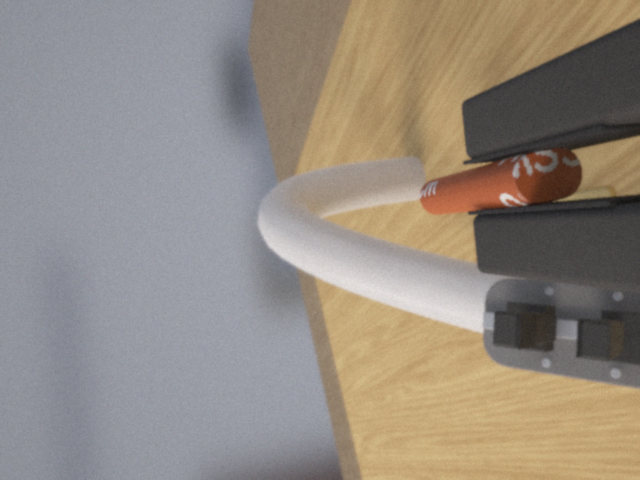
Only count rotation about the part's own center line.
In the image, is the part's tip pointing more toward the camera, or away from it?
Away
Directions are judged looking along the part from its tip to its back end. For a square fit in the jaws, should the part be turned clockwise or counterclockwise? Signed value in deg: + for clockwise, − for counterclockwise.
-5
